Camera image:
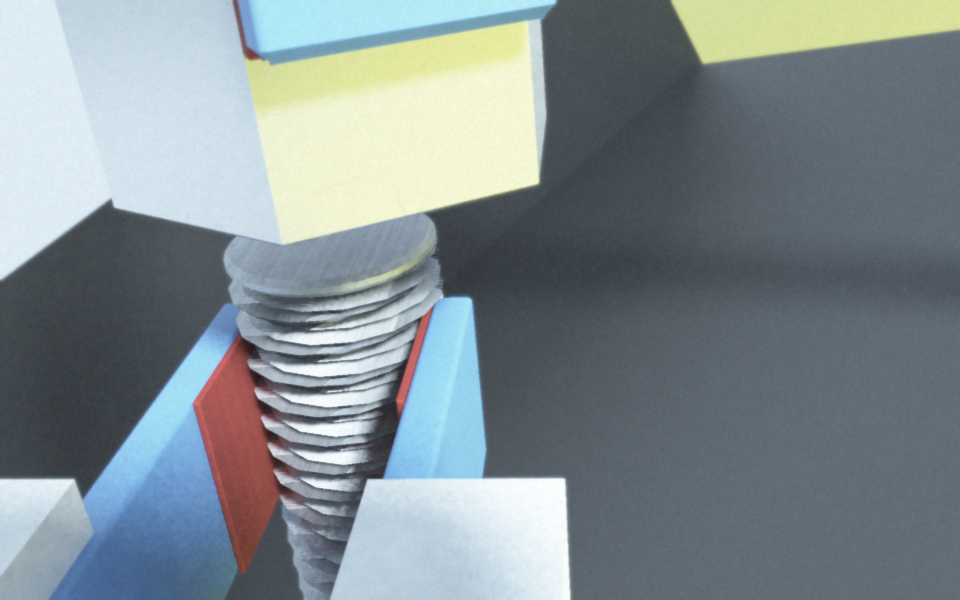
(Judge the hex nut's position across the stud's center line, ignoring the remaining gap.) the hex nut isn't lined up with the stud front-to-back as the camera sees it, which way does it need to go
back, away from the camera

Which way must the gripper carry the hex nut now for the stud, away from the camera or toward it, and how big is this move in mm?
Away from the camera, 5.1 mm.

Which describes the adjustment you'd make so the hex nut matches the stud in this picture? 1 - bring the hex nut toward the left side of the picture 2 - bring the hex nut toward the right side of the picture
1

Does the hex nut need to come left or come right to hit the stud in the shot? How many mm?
Left, 3.2 mm

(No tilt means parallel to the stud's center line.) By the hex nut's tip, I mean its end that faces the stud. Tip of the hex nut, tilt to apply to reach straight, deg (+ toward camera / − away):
-2°

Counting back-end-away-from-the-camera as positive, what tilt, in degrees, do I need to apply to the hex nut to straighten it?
-2 degrees
